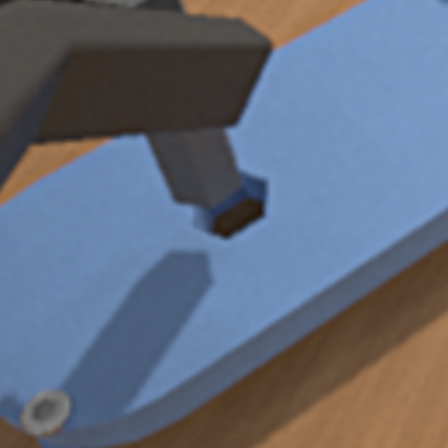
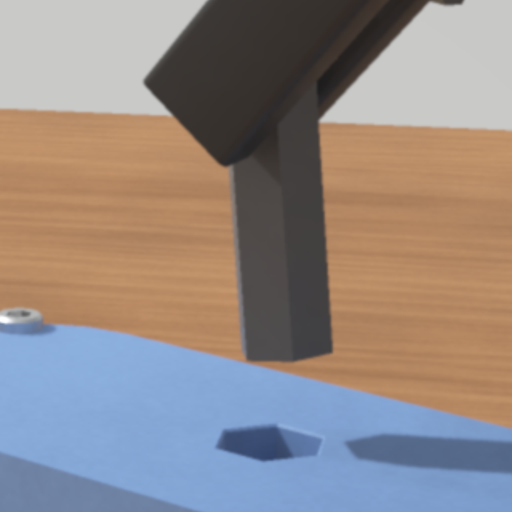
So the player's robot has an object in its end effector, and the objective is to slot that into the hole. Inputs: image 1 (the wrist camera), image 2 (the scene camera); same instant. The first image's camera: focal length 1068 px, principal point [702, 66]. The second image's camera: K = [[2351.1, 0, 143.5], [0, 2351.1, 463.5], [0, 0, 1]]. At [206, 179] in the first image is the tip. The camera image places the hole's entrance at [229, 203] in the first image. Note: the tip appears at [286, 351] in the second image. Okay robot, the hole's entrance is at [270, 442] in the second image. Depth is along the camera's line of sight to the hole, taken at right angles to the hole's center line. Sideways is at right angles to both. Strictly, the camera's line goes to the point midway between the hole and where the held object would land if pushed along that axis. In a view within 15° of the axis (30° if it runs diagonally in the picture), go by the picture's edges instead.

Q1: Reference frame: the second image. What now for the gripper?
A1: Tilt the object's rear end 5.5° to the right and 4.3° nearer to the camera, pivoting on its tip. Twist it 13.7° clockwise, as seen from its rear end. Shift the object 1.1 mm to the left. Then slide it straight in.
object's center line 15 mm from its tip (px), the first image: [174, 96]
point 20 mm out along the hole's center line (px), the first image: [168, 110]
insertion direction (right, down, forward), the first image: [-0.04, 0.59, 0.81]
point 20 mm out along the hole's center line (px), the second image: [277, 211]
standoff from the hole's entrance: 7.9 mm
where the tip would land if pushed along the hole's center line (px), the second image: [284, 440]
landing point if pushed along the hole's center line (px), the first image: [228, 212]
